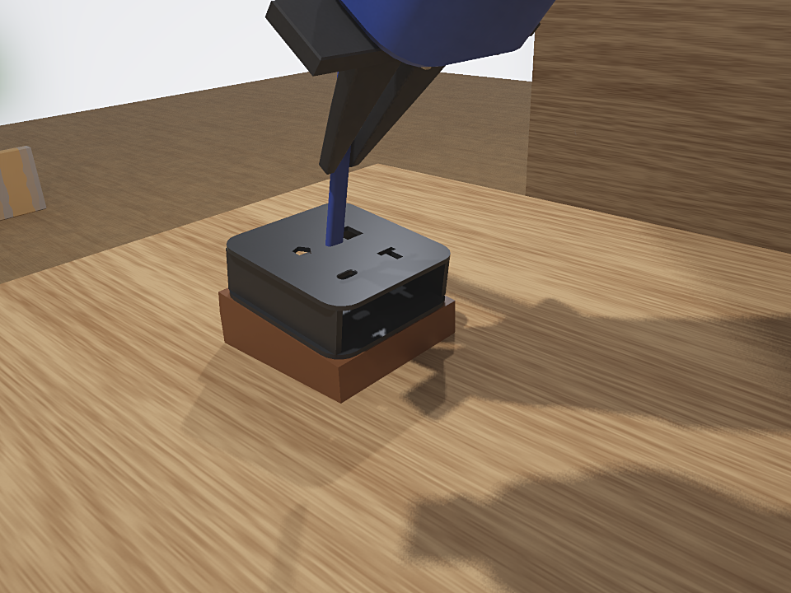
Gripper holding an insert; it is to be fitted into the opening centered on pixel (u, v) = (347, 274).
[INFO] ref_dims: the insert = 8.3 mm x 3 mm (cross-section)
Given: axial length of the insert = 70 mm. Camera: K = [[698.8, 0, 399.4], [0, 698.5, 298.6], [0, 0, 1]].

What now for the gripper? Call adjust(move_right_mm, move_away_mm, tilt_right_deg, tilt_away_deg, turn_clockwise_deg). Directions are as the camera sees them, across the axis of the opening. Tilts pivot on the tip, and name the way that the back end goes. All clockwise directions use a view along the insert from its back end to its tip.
adjust(5.5, 8.7, -3, -3, 0)
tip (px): [334, 243]
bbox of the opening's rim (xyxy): [337, 269, 356, 279]
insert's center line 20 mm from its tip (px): [337, 193]
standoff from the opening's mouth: 0.018 m
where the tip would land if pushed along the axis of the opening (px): [333, 284]
